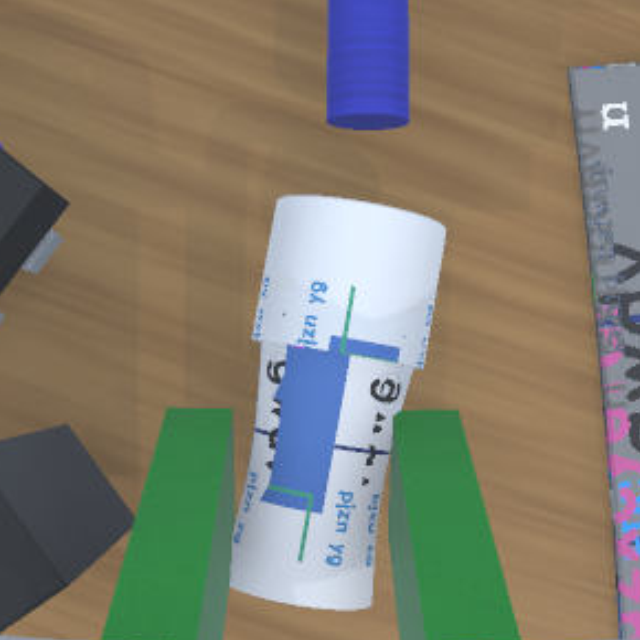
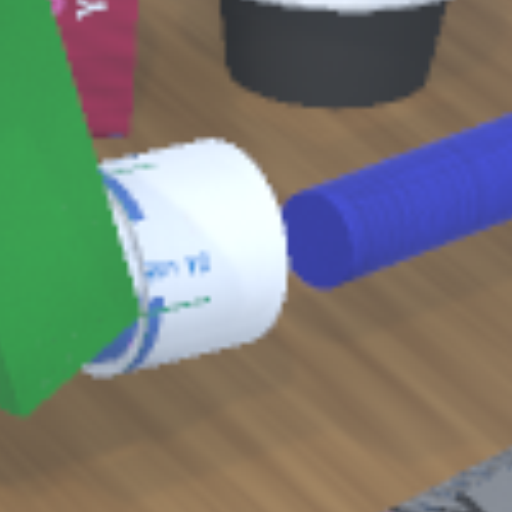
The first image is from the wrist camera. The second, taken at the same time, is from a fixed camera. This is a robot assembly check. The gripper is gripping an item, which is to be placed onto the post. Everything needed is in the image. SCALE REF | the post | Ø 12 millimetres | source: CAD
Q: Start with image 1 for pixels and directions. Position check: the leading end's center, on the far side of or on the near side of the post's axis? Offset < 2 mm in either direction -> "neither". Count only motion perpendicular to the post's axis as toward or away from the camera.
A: near side
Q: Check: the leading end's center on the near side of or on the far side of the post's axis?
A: near side
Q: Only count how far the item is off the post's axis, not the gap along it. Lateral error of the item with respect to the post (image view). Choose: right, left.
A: Left
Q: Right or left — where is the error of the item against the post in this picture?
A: Left
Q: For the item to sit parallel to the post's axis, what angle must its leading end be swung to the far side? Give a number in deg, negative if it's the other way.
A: -1
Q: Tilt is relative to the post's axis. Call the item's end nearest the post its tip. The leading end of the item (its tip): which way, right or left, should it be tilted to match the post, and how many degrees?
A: Left, 10°
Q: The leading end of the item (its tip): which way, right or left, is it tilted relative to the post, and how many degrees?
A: Right, 10°
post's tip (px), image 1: (368, 122)
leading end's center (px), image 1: (361, 214)
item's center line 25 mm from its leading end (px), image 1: (330, 392)
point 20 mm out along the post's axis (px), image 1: (368, 260)
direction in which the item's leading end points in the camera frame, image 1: [0.17, -0.97, 0.18]
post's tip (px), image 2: (315, 240)
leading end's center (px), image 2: (227, 241)
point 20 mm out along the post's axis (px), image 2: (194, 286)
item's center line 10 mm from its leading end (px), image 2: (156, 257)
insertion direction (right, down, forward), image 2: [0.77, -0.33, 0.54]
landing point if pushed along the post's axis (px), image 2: (310, 209)
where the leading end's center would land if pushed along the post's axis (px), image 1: (362, 116)
